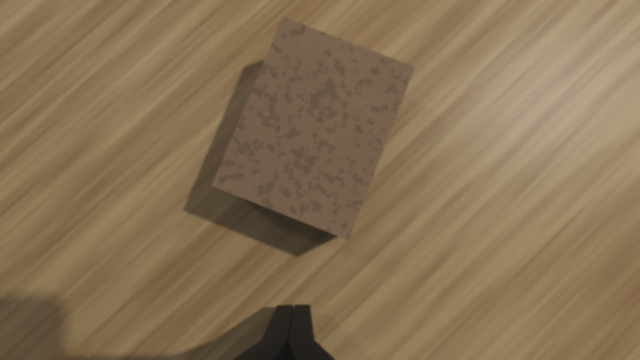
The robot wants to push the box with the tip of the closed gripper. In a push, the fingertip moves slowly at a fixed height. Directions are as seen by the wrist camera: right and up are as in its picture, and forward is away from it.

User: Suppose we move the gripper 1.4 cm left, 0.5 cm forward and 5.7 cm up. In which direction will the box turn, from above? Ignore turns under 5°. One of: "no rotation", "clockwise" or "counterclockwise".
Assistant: clockwise

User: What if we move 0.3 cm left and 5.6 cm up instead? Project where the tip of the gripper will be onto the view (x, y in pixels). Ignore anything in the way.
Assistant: (285, 174)
